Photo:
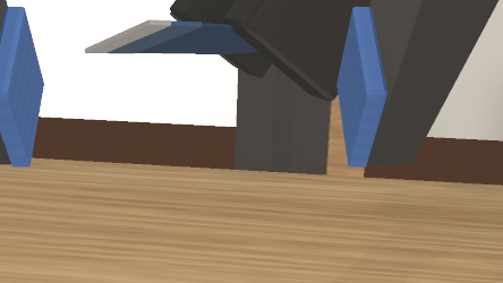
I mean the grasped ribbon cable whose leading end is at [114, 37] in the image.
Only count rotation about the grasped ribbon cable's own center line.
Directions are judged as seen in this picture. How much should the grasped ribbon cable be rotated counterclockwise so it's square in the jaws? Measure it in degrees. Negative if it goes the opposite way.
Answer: -19
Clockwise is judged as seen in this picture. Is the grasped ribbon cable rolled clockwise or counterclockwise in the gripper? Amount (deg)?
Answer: 19° counterclockwise
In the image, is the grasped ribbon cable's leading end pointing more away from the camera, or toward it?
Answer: toward
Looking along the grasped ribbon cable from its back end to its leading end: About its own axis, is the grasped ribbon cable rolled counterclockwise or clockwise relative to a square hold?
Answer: clockwise
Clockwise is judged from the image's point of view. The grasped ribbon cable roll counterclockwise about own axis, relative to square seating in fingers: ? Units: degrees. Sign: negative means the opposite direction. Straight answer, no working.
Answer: 19
